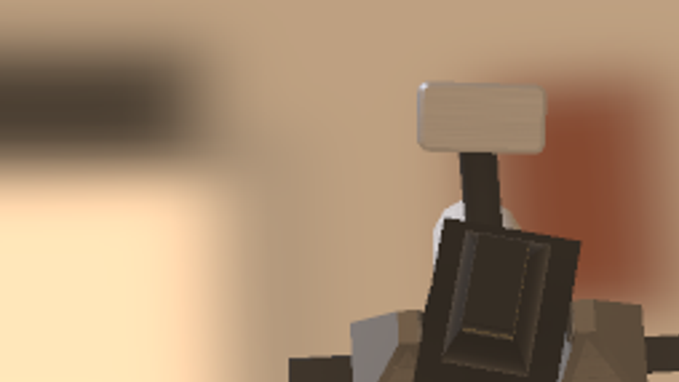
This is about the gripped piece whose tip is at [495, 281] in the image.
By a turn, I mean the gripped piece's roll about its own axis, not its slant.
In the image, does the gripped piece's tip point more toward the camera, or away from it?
toward
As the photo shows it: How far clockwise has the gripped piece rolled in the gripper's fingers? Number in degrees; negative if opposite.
13.7
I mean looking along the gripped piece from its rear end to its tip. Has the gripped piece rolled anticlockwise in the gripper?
yes
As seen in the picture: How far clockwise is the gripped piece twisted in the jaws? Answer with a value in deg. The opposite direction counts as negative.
13.7
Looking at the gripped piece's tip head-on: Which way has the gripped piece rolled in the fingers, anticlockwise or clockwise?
clockwise
